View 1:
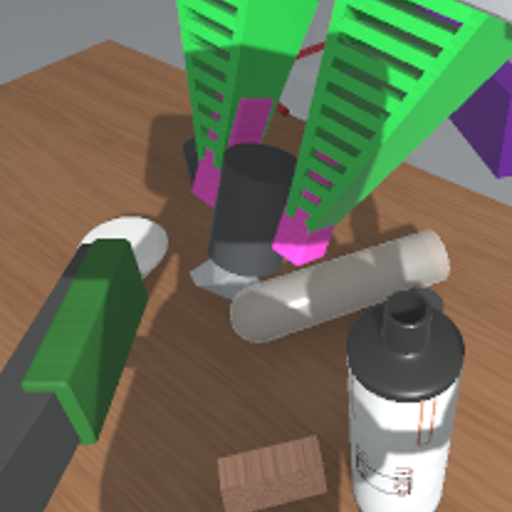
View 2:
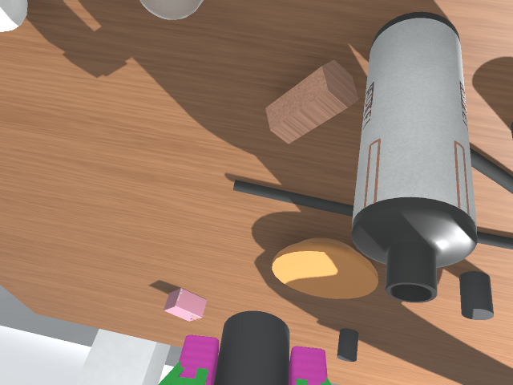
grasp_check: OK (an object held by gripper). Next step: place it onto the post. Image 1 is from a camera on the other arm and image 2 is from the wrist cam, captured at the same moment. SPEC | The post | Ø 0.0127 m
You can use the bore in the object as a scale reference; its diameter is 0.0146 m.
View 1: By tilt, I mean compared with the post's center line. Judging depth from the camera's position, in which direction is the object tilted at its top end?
Away from the camera's position
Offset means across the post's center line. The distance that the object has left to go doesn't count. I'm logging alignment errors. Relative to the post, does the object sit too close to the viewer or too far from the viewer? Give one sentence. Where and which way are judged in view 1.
It sits too far from the viewer.
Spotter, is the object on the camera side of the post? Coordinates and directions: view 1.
No
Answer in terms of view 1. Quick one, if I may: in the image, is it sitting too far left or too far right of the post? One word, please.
left
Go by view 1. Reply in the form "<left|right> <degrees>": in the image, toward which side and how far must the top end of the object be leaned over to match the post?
left 17.2
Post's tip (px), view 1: (407, 307)
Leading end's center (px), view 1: (245, 254)
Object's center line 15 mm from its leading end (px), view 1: (256, 204)
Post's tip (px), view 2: (410, 293)
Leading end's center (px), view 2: (256, 331)
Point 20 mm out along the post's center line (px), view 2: (409, 374)
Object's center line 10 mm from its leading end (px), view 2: (253, 363)
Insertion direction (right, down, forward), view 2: [0.21, -0.80, 0.56]
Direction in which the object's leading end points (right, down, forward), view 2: [0.08, -0.60, 0.80]
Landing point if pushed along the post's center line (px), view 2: (265, 290)
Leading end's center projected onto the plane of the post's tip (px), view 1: (252, 287)
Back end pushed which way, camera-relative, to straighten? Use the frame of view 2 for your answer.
Away from the camera.
